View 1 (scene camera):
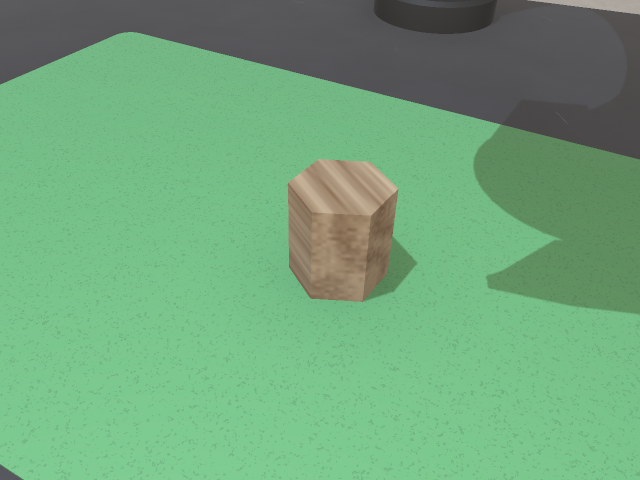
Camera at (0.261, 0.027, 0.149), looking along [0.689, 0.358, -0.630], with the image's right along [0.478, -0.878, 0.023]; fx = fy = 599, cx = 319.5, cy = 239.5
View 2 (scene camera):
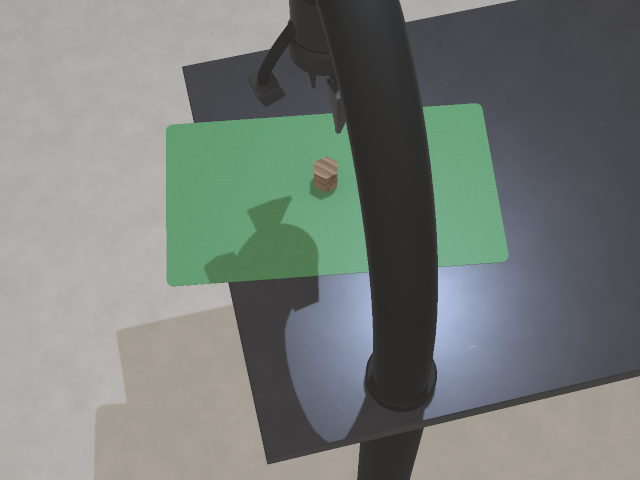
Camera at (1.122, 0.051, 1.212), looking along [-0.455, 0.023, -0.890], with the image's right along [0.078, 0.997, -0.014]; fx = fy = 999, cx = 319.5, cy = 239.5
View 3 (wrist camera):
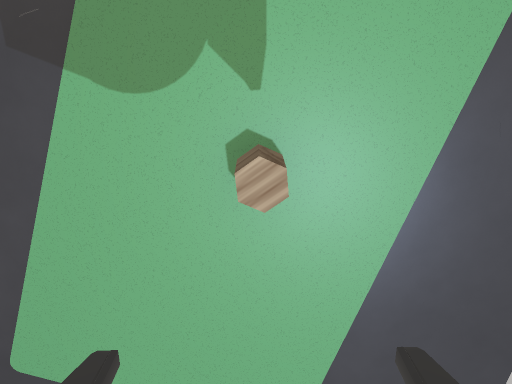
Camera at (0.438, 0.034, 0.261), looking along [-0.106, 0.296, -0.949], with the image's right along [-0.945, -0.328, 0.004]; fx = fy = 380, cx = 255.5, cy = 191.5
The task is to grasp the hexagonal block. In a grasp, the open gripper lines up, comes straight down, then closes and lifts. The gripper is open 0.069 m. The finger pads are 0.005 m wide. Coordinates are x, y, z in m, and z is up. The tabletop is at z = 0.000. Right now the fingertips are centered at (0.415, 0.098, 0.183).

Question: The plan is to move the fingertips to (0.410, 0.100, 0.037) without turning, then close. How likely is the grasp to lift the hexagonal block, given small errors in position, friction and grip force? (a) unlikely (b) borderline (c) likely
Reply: b

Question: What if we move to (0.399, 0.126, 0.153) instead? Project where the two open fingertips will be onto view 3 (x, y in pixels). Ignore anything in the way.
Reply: (175, 366) and (372, 364)

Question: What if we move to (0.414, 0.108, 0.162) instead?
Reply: (139, 332) and (361, 330)

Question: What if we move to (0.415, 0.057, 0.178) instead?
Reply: (166, 201) and (467, 198)
